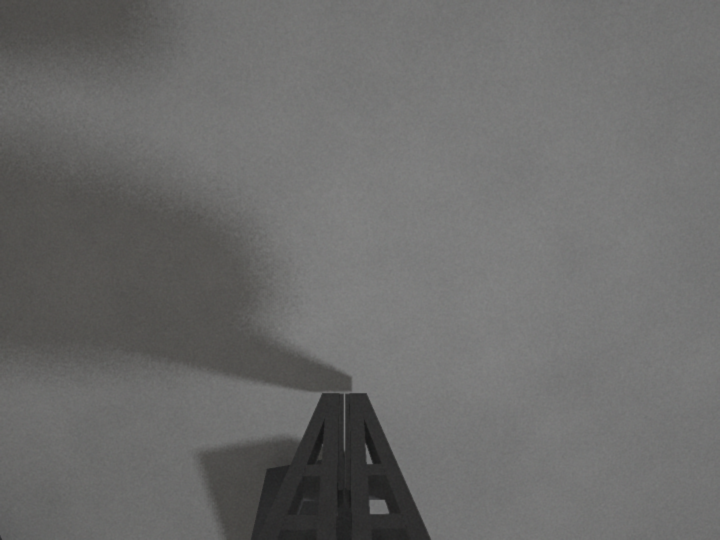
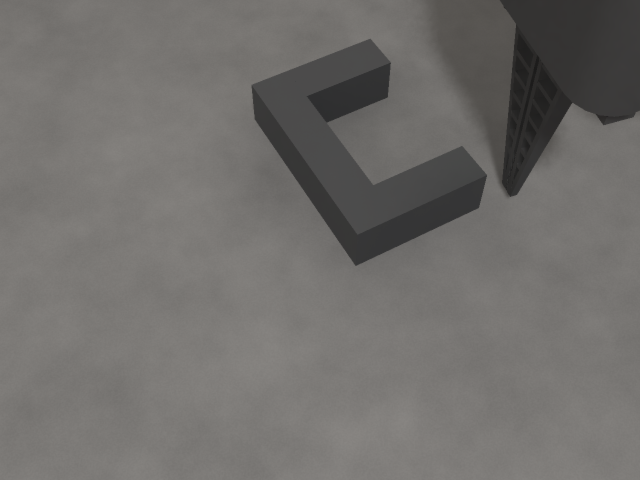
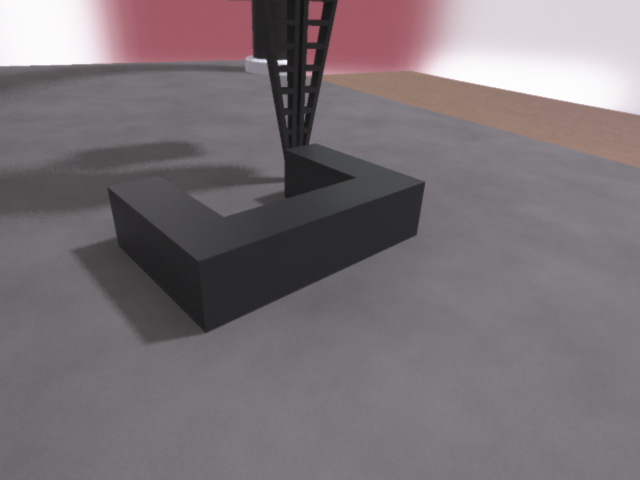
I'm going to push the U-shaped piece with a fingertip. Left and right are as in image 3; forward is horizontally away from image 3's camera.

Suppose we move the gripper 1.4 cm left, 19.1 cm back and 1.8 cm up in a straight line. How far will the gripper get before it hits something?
About 2.1 cm
